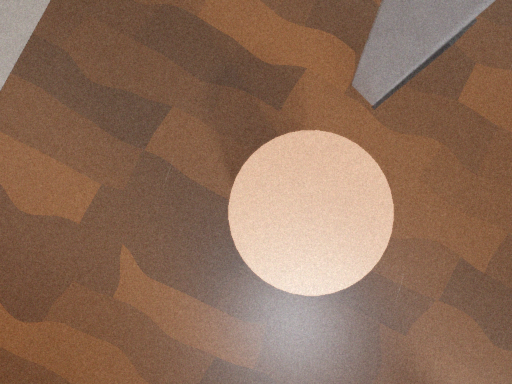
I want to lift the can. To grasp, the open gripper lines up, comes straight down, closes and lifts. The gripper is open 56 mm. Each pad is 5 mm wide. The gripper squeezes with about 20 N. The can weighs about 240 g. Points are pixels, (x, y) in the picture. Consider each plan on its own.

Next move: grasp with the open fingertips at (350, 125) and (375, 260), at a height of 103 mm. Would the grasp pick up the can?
No.

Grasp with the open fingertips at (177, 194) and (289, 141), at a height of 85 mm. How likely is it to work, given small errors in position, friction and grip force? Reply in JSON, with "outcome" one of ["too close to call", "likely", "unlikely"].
{"outcome": "unlikely"}
